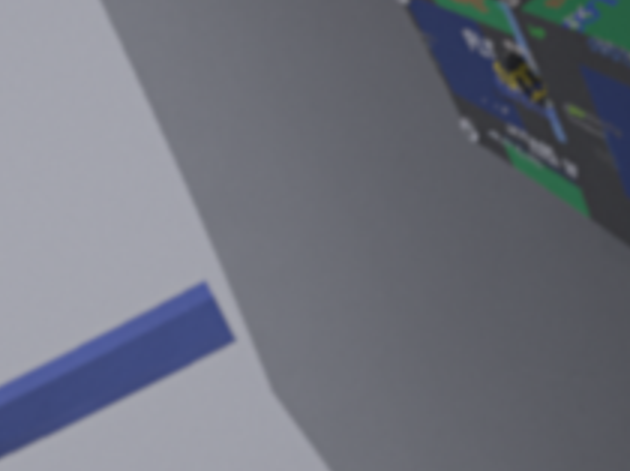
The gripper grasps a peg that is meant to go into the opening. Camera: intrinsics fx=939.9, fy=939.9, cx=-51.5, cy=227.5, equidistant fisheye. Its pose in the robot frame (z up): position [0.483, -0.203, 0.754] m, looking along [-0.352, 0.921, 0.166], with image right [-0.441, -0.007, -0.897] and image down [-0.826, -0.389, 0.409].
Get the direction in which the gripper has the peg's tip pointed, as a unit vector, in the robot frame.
[0.08, -0.01, -1.00]
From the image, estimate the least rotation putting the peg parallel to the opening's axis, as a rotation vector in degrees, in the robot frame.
[0, -7, 0]
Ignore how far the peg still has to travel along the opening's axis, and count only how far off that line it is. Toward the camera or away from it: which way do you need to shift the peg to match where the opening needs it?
Away
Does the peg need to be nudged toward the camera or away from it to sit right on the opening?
Away from it
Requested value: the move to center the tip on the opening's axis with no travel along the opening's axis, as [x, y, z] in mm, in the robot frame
[-1.5, 5.3, -0.3]
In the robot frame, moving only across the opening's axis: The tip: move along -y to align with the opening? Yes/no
No
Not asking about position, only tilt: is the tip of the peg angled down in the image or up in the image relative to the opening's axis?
Down
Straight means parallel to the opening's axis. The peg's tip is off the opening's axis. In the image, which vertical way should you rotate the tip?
Up
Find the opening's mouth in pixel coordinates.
(525, 77)
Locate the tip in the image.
(221, 310)
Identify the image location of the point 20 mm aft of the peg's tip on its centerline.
(110, 368)
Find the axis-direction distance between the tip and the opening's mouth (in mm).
65
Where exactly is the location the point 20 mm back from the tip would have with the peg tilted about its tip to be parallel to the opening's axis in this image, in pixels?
(117, 379)
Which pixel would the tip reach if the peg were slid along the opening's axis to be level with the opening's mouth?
(539, 78)
